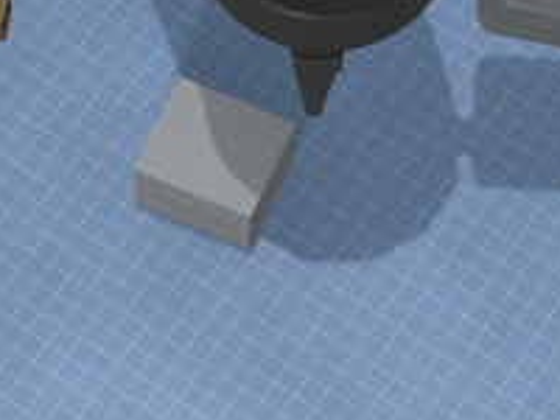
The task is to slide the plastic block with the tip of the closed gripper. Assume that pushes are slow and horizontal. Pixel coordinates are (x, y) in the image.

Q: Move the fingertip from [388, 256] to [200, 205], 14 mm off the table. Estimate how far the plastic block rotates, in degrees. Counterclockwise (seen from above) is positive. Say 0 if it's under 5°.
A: -29
